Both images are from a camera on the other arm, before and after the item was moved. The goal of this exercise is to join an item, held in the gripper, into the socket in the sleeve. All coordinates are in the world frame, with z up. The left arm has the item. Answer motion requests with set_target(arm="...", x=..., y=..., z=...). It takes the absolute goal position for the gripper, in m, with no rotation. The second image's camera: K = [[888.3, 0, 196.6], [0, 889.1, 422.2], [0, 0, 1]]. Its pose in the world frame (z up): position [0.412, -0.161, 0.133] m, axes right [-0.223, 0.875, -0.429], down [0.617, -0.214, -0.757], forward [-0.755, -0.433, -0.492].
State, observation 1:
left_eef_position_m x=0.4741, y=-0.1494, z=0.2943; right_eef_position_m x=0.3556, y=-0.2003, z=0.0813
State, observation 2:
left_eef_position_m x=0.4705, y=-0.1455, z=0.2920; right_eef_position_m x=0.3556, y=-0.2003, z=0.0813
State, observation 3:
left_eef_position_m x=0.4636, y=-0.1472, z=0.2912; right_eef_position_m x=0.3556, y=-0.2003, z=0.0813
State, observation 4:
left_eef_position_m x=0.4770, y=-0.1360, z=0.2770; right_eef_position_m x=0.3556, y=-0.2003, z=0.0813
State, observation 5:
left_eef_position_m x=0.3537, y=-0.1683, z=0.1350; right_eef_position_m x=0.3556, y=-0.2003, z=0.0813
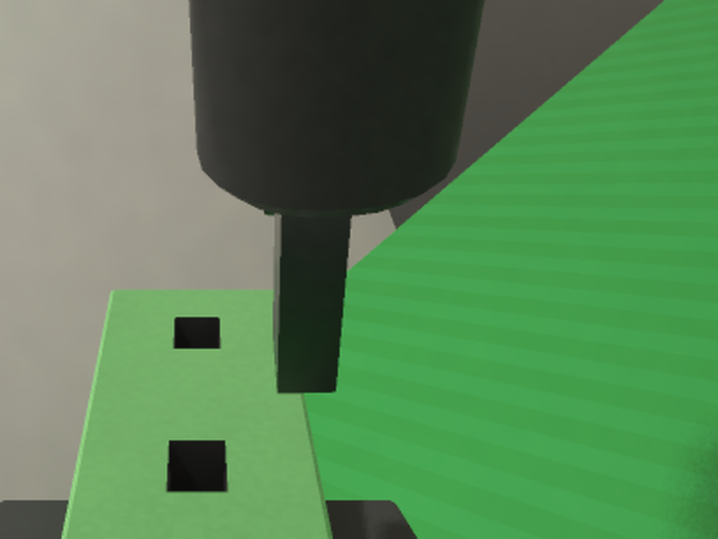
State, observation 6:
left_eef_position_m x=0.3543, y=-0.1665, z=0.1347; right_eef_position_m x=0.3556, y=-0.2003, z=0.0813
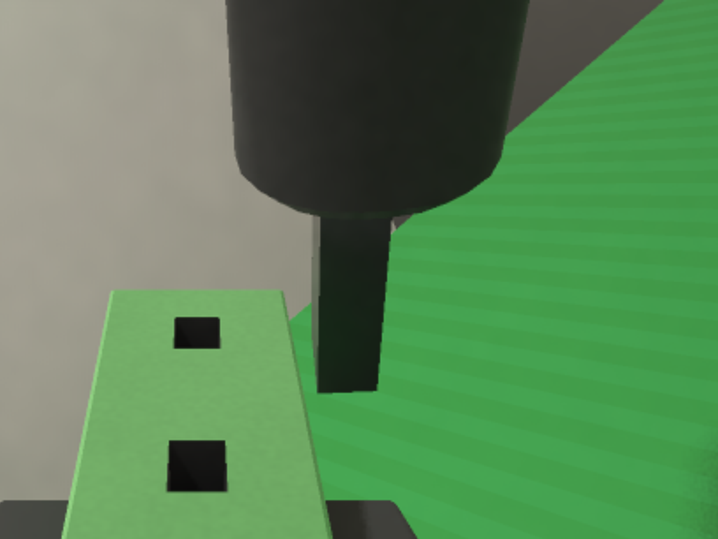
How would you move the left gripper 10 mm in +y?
set_target(arm="left", x=0.3543, y=-0.1565, z=0.1347)

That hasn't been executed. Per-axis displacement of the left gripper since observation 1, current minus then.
x=-0.1198, y=-0.0171, z=-0.1596
